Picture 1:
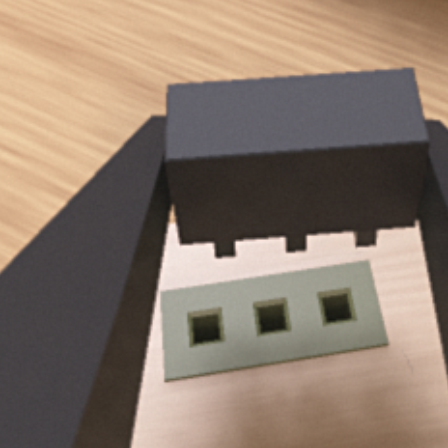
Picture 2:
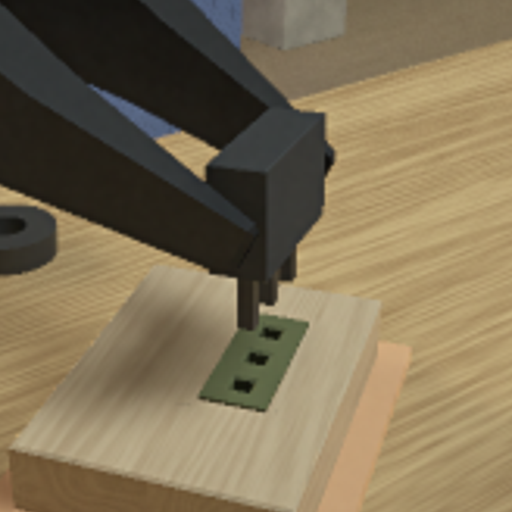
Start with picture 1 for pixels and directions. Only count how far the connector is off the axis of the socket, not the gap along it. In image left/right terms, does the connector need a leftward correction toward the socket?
Yes
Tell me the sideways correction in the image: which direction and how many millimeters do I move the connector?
Left, 4.0 mm
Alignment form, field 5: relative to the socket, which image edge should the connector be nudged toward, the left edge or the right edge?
Left edge
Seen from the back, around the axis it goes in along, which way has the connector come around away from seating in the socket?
Clockwise
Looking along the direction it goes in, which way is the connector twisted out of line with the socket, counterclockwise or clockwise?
It's twisted 4.7° clockwise out of line.
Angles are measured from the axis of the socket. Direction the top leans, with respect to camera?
Toward the camera.
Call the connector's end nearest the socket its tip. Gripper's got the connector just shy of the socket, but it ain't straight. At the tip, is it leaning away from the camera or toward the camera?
Away
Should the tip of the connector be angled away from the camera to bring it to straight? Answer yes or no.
no
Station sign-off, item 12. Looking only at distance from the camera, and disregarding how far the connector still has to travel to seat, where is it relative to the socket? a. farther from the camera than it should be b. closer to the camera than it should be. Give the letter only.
a
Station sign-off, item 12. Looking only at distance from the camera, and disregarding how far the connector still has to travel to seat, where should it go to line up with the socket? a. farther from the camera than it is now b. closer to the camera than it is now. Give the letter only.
b
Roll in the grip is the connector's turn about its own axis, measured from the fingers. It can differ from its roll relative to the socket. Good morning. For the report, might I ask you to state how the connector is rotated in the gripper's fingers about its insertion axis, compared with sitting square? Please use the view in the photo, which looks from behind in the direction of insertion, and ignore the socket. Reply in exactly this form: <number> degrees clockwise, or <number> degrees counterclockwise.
4.7 degrees counterclockwise
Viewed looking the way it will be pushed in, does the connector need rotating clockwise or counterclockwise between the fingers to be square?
clockwise
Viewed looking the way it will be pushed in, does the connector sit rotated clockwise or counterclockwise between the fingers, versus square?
counterclockwise
